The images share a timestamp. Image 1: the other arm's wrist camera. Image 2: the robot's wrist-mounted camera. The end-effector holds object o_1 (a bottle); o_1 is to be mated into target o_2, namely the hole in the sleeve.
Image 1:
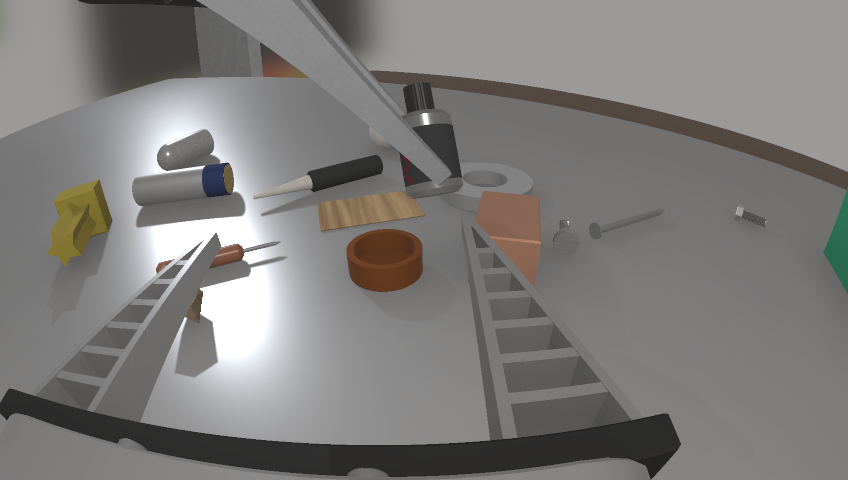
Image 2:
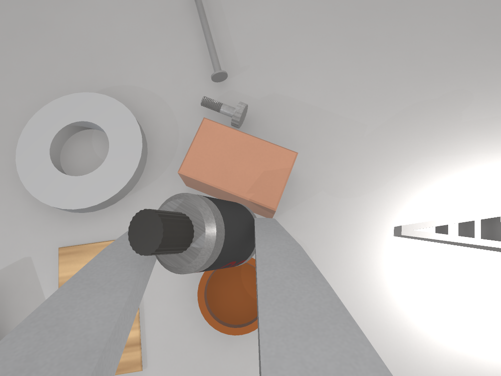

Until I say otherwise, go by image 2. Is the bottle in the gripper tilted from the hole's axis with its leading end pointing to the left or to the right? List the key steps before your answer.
Leading end at (234, 234)
30 mm back along its center line: (181, 232)
If it were straight, that would be at (231, 220)
The difference has a component of 50.8 px to the left
At about 3.71 px/mm, that's 50.8 / 3.71 = 13.7 mm
Its rear end leans asin(13.7 / 30) = 27° that way, so its leading end points to the right
Answer: right
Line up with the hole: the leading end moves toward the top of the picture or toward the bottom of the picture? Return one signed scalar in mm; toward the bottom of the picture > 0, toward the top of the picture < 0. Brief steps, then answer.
Leading end at (234, 234), hole at (236, 293)
Gap along the axis ≈ 21.3 mm
Pushed straight in, it lands at (235, 240)
Its miss has a component of 53.4 px toward the top of the picture
Scale that way ≈ 2.53 px/mm
Offset = 53.4 / 2.53 = 21.1 mm
Answer: 21.1
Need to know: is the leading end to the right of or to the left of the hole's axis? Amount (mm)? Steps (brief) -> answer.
Leading end at (234, 234), hole at (236, 293)
Gap along the axis ≈ 21.3 mm
Pushed straight in, it lands at (235, 240)
Its miss has a component of 0.9 px to the left
Scale that way ≈ 2.46 px/mm
Offset = 0.9 / 2.46 = 0.4 mm
Answer: left, 0.4 mm
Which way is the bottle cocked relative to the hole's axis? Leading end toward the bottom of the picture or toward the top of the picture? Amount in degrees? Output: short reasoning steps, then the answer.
Leading end at (234, 234)
30 mm back along its center line: (181, 232)
If it were straight, that would be at (231, 220)
The difference has a component of 10.5 px toward the bottom of the picture
At about 3.7 px/mm, that's 10.5 / 3.7 = 2.8 mm
Its rear end leans asin(2.8 / 30) = 5° that way, so its leading end points toward the top of the picture
Answer: up, 5°
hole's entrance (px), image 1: (384, 247)
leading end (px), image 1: (435, 194)
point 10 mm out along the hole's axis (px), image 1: (382, 225)
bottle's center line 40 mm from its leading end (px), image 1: (418, 95)
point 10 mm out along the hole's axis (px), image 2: (235, 295)
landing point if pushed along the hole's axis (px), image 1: (435, 242)
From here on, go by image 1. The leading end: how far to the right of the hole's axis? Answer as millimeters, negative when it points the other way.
21.0
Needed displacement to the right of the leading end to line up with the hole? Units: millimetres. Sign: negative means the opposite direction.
-21.0
